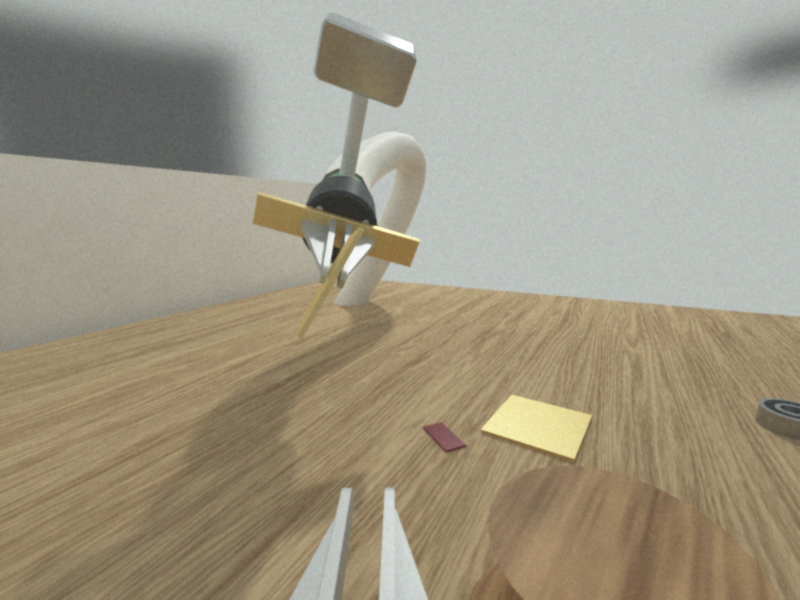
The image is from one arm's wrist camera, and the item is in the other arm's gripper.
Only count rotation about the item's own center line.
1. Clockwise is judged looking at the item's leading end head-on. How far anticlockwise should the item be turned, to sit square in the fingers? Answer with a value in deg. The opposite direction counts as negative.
15.5

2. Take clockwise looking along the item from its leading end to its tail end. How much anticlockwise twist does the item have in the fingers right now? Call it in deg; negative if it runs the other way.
-15.5

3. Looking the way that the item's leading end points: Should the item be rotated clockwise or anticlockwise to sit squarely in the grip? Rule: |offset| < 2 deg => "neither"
Clockwise
